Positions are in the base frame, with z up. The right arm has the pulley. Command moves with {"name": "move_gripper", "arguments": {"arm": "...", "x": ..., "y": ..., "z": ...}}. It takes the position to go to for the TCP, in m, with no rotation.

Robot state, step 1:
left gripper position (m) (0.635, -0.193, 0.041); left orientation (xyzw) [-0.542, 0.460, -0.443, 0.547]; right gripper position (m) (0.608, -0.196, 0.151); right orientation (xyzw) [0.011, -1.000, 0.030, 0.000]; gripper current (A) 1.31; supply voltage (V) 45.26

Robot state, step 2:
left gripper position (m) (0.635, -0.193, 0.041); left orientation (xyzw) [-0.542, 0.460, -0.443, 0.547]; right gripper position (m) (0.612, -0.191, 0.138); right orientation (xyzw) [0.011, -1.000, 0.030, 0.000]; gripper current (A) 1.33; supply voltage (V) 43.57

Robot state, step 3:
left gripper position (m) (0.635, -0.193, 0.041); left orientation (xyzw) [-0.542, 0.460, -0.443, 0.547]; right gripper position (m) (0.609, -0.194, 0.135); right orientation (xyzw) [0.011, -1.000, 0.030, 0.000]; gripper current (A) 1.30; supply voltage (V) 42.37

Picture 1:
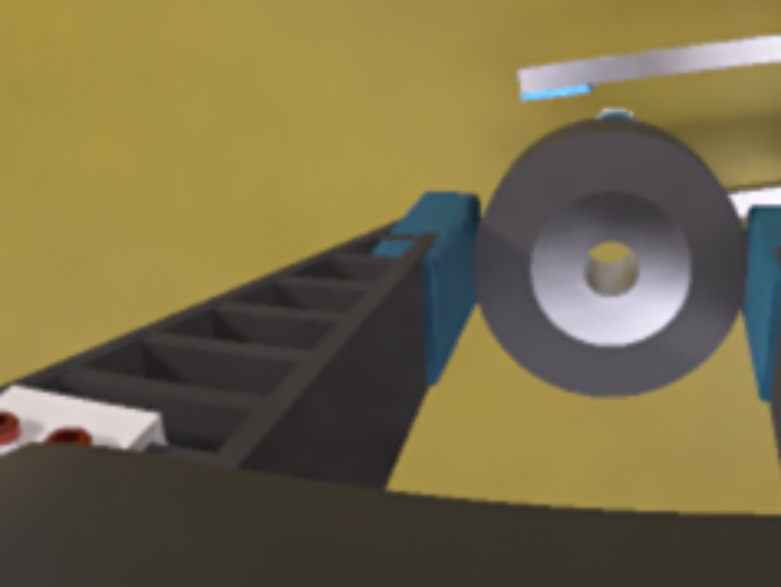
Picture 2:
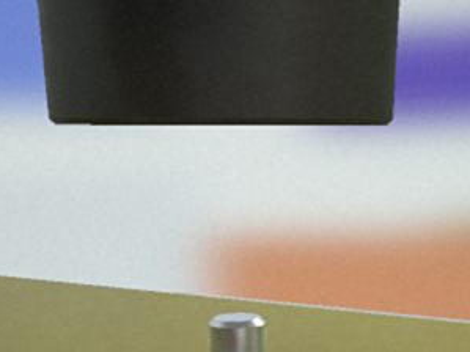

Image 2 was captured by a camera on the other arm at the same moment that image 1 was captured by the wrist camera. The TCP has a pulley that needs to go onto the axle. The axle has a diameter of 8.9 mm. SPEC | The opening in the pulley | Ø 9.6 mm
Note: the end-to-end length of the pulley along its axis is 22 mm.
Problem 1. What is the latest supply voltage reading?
42.37 V
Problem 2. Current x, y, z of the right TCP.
(0.609, -0.194, 0.135)
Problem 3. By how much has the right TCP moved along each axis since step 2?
(-0.003, -0.003, -0.003)
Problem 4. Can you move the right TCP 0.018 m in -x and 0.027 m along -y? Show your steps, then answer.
Now at (0.609, -0.194, 0.135)
Move by (-0.018, -0.027, 0.000)
x: 0.609 - 0.018 = 0.591
y: -0.194 - 0.027 = -0.221
z: 0.135 + 0.000 = 0.135
Final answer: {"name": "move_gripper", "arguments": {"arm": "right", "x": 0.591, "y": -0.221, "z": 0.135}}
